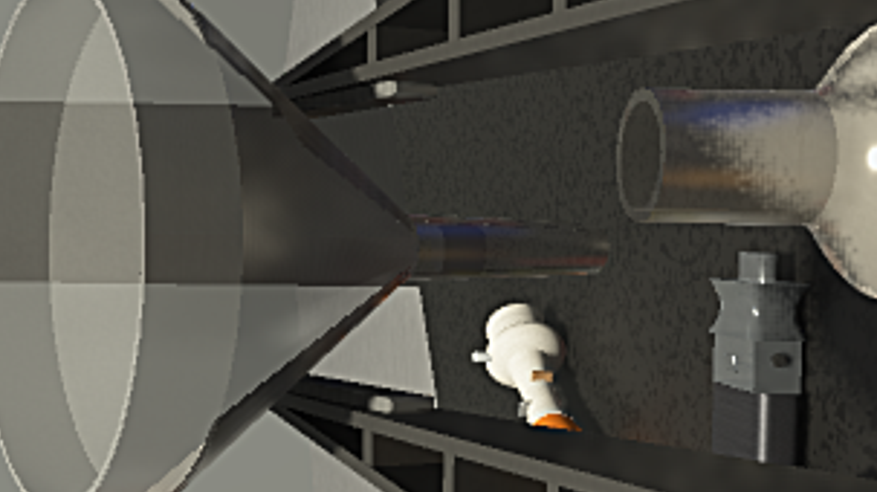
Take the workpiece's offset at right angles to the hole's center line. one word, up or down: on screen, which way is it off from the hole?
down

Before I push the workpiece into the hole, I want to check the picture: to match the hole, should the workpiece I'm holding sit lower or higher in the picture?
higher

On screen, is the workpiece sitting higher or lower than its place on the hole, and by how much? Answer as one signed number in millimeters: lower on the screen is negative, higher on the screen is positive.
-12 mm

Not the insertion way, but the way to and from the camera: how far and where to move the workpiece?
4 mm closer to the camera

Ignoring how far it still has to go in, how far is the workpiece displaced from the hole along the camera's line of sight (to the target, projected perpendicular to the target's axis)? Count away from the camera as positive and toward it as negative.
+4 mm

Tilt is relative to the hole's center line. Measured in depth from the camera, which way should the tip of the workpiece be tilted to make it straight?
Toward the camera
